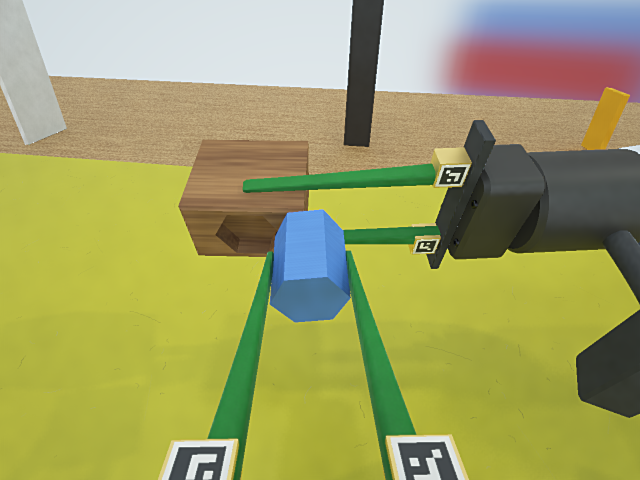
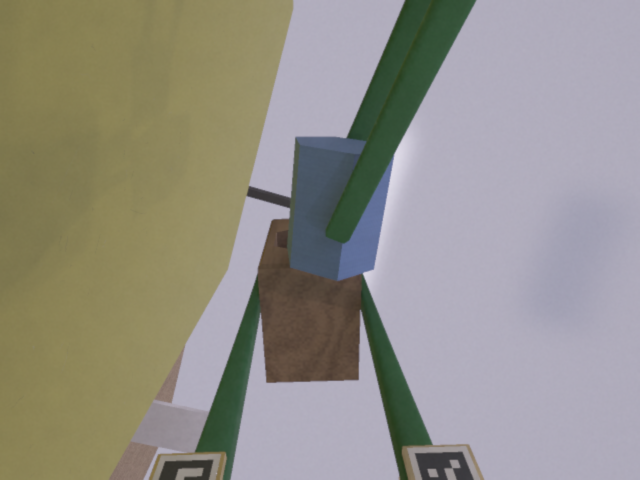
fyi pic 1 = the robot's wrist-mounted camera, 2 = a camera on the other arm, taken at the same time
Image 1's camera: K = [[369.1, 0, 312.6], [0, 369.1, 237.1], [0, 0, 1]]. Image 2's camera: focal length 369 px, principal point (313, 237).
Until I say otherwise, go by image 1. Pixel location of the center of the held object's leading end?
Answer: (308, 233)
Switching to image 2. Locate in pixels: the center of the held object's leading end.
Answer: (328, 257)
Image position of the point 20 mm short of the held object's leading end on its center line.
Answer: (334, 211)
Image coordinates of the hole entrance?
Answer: (309, 237)
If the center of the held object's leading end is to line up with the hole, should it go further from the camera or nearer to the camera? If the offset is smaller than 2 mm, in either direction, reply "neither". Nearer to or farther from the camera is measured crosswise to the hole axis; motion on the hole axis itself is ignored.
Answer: Further
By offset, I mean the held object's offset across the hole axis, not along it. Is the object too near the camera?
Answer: Yes
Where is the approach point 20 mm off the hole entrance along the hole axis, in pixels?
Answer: (308, 198)
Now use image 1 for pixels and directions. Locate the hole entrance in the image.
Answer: (249, 235)
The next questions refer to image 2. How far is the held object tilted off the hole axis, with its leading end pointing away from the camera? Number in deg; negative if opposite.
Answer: 3
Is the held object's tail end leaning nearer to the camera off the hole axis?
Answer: Yes
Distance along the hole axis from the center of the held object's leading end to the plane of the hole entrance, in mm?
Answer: 4.0 mm
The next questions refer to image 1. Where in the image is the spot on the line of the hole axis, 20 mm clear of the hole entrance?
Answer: (243, 263)
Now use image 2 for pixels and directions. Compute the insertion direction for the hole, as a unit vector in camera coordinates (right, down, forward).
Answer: [0.02, 0.94, 0.34]
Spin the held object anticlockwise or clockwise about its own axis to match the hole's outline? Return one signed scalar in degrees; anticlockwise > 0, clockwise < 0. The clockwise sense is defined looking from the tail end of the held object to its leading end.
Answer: -6
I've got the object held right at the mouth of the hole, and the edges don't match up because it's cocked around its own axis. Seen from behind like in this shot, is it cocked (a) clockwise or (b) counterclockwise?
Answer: b
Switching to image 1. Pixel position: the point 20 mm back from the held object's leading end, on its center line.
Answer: (309, 260)
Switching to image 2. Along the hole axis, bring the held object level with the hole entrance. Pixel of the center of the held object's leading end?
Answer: (328, 266)
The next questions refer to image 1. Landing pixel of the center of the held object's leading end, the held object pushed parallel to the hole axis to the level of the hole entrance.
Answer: (309, 228)
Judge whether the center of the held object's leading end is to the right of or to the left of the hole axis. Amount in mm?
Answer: Right, 33.3 mm
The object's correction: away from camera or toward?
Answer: Away from the camera.
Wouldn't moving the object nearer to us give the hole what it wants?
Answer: No
